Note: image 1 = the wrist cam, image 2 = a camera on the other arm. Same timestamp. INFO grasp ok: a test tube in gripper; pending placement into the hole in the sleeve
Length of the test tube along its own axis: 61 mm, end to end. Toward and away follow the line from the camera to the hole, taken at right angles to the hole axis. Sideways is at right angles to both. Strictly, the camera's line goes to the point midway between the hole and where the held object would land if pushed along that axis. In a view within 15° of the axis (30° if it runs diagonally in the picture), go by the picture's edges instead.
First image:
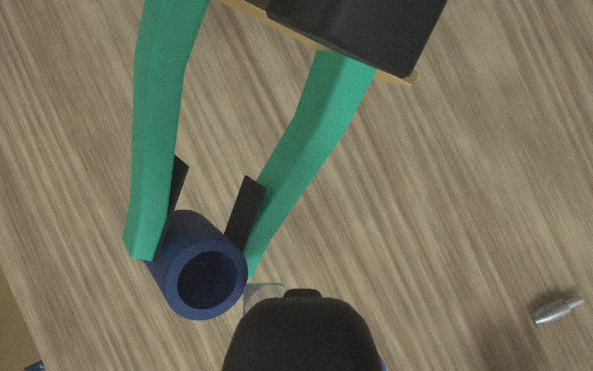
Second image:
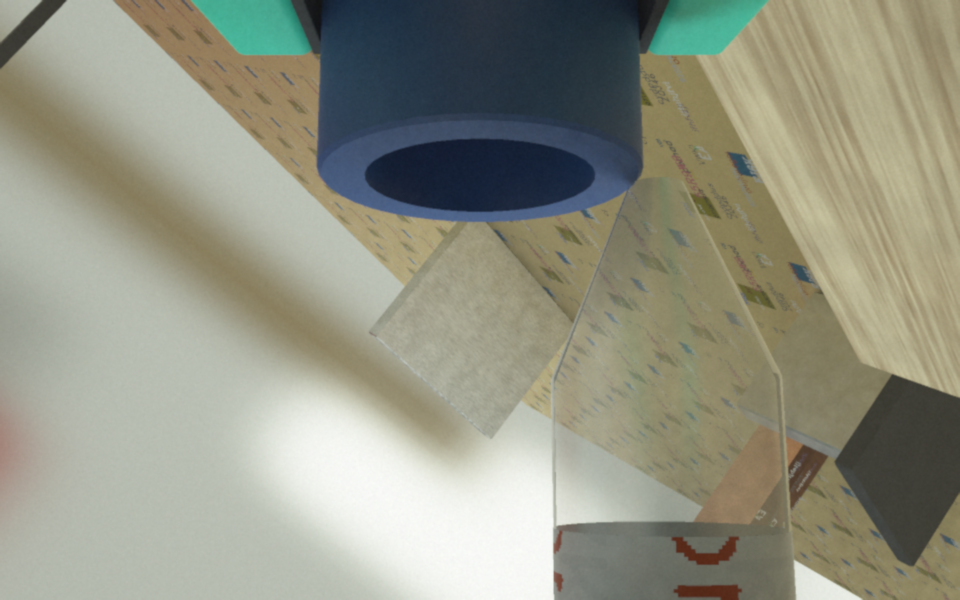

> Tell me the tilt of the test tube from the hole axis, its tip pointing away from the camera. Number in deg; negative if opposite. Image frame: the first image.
0
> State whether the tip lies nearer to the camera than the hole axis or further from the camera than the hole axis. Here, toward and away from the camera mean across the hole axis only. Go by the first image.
further
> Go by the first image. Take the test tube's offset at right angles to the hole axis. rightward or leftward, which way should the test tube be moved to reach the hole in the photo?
leftward
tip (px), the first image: (249, 288)
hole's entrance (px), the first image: (208, 280)
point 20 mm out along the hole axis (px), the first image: (229, 307)
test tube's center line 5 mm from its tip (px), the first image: (255, 295)
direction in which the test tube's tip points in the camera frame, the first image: [-0.47, -0.24, 0.85]
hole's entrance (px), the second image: (479, 179)
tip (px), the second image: (656, 185)
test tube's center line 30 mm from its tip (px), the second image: (669, 530)
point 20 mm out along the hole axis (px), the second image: (479, 404)
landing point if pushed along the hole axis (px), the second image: (655, 181)
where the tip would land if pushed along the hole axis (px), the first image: (249, 288)
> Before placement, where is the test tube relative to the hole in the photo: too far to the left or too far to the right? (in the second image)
It's too far to the right.
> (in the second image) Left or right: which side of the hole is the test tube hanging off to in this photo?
right
